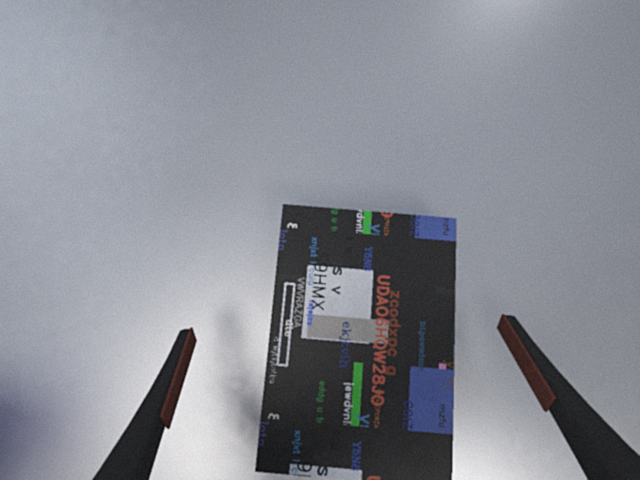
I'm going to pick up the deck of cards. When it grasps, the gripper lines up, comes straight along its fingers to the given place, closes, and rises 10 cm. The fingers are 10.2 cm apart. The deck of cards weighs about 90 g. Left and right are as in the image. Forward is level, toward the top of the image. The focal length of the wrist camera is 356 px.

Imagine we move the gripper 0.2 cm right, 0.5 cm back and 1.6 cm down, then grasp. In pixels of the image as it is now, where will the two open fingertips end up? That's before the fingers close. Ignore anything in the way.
(215, 345) and (485, 333)

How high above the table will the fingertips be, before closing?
1.0 cm

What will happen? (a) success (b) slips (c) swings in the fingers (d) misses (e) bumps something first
a

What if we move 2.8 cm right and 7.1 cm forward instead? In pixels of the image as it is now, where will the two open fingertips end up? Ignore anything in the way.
(283, 135) and (557, 125)
